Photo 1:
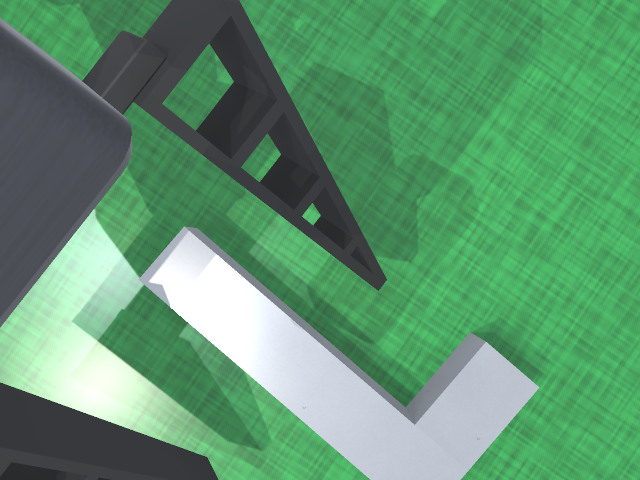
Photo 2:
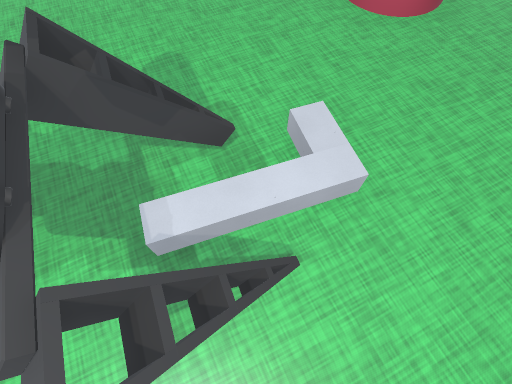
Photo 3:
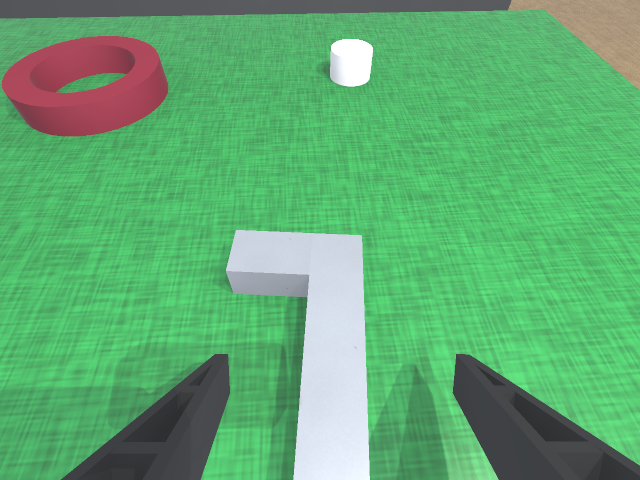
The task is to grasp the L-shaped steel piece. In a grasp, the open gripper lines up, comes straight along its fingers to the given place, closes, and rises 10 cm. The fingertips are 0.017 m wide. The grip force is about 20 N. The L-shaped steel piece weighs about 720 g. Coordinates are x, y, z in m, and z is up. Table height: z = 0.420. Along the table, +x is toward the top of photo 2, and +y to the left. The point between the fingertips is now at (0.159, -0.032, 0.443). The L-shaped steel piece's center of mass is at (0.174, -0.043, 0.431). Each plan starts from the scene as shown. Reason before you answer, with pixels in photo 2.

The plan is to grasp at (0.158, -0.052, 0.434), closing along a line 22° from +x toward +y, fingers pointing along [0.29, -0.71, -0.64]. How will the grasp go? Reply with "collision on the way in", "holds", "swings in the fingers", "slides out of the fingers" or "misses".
Open fingertips: (259, 148) and (321, 269)
Their height above the table: 0.014 m
Way in: clear.
The fingers overlap it by 0.020 m from their tips.
Width at the pads: 0.025 m
Once gripped, the pads press on it head-on.
Weight: about 720 g
Center of mass: (271, 182)
The pads can hold that.
Answer: holds

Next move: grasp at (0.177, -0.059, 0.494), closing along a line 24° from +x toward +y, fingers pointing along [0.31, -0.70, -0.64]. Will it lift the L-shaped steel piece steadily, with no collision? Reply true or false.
Open fingertips: (272, 48) and (369, 180)
Their height above the table: 0.074 m
Way in: clear.
Between the pads: nothing. They close 0.061 m to the side of it.
Answer: false

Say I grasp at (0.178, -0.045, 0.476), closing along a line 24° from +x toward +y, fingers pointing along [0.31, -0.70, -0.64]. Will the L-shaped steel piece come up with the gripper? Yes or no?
Open fingertips: (246, 75) and (323, 199)
Their height above the table: 0.056 m
Way in: clear.
Between the pads: nothing. They close 0.038 m to the side of it.
Answer: No
